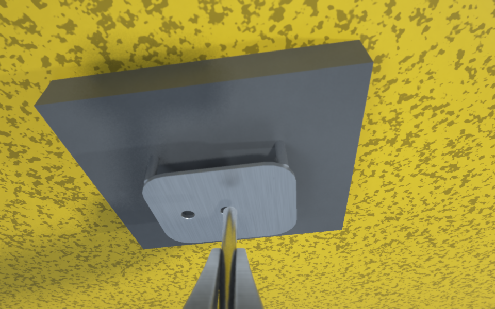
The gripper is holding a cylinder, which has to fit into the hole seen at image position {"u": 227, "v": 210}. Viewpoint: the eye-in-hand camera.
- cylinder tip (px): (230, 209)
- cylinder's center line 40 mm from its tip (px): (227, 295)
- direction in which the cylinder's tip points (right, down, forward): [-0.01, -0.72, 0.70]
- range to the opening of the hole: 16.9 cm
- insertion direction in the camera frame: [-0.04, -0.72, 0.69]
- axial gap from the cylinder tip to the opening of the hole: 9 mm
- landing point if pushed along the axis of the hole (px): (230, 194)
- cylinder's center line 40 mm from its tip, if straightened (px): (230, 295)
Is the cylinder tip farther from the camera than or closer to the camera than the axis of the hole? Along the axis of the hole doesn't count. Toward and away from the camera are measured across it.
closer
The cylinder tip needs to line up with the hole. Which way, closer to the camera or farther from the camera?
farther
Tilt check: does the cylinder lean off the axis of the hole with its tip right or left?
right
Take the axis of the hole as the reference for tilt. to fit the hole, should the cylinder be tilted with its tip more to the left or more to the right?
left
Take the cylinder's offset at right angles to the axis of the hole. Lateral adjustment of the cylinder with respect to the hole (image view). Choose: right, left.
Left
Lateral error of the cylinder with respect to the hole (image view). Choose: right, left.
Right
